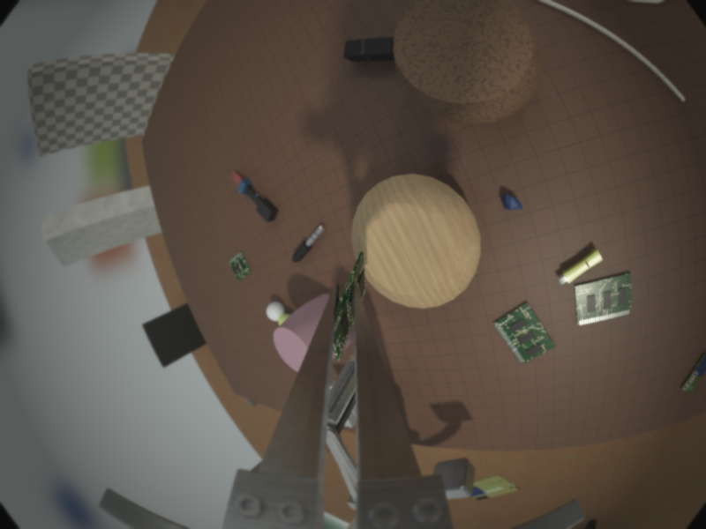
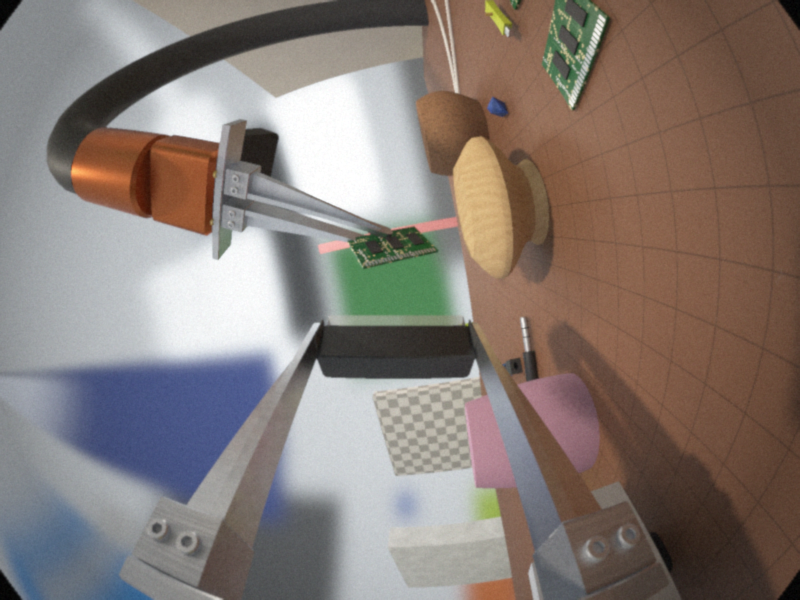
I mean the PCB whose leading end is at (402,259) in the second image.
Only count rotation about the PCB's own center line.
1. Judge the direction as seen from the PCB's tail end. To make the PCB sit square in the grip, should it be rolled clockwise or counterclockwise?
counterclockwise
